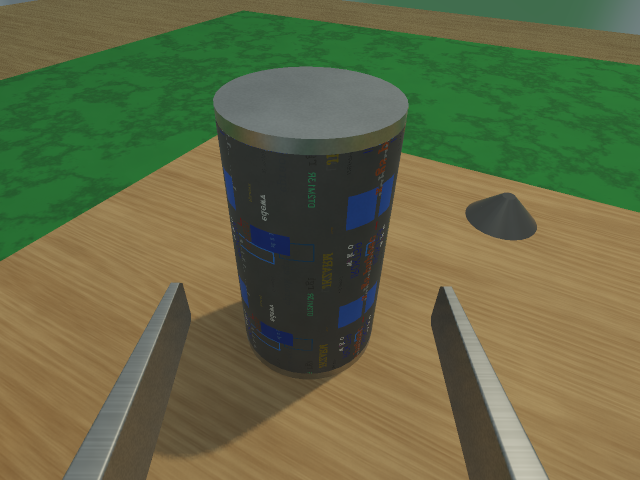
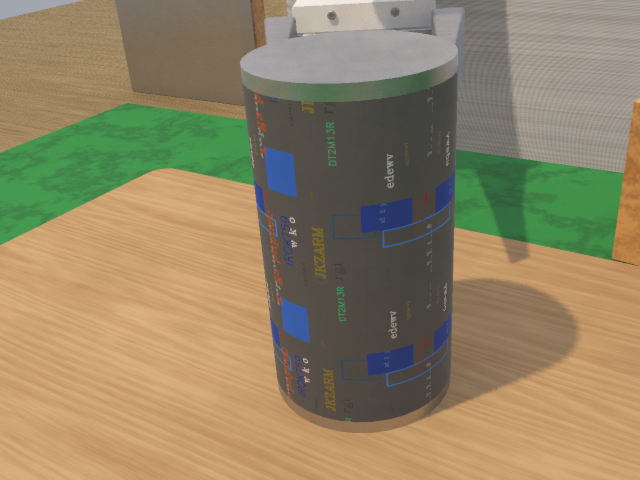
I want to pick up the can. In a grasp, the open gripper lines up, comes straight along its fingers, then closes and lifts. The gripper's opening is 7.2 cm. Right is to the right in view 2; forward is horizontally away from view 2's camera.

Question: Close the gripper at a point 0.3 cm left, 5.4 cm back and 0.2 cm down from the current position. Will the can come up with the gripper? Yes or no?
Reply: Yes
